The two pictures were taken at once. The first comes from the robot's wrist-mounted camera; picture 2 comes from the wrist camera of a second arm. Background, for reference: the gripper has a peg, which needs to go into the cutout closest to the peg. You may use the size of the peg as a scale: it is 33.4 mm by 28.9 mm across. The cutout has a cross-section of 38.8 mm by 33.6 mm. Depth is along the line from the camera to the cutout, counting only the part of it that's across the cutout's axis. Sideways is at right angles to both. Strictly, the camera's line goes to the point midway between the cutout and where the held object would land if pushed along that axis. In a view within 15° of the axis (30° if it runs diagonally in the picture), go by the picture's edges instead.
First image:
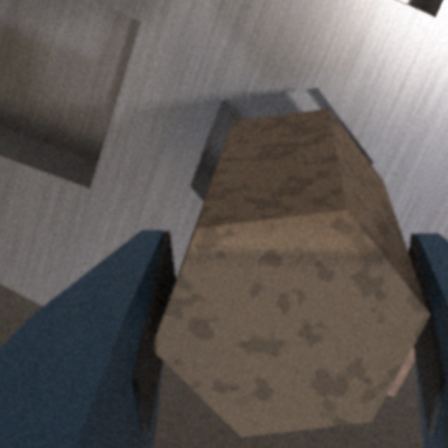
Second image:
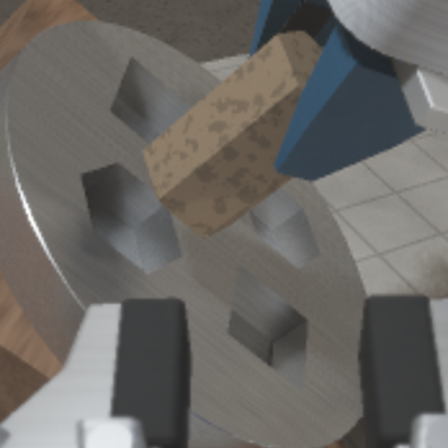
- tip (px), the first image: (292, 192)
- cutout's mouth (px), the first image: (281, 174)
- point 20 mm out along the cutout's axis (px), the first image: (279, 207)
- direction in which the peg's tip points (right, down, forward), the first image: [-0.02, -0.42, 0.91]
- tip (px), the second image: (187, 188)
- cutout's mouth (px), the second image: (132, 216)
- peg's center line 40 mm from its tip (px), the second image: (292, 103)
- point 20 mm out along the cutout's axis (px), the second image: (179, 177)
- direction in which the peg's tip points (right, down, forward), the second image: [-0.71, 0.54, 0.46]
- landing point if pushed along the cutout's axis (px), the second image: (141, 226)
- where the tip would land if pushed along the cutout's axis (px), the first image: (293, 161)
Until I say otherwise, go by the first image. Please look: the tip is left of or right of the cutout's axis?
right
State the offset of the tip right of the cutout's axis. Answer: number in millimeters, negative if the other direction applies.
2.3
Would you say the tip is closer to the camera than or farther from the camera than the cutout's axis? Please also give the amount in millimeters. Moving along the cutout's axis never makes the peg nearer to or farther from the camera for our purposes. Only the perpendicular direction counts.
closer, 2.9 mm
